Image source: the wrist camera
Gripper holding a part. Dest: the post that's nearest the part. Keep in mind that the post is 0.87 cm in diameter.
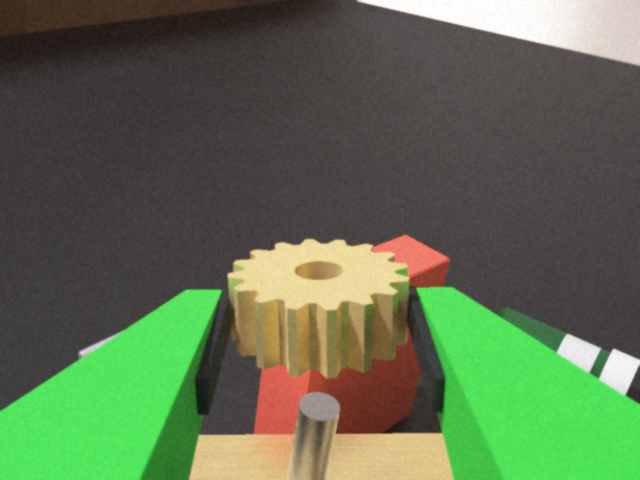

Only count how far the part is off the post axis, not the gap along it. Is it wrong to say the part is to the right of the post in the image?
Yes
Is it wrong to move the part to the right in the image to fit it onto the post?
No
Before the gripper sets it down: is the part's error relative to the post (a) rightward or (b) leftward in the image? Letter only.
b
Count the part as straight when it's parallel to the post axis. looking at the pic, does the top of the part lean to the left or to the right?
left
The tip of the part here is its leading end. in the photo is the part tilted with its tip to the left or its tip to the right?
right
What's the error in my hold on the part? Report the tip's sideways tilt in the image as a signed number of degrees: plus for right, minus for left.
9°
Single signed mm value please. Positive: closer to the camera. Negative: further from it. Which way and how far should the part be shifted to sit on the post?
-3.5
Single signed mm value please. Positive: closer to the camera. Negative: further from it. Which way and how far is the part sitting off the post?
3.5
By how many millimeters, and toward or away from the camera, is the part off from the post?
3.5 mm toward the camera.
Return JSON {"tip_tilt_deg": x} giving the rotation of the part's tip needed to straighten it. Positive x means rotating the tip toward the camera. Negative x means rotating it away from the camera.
{"tip_tilt_deg": -7}
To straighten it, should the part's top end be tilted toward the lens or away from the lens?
Toward the lens, 7 degrees.
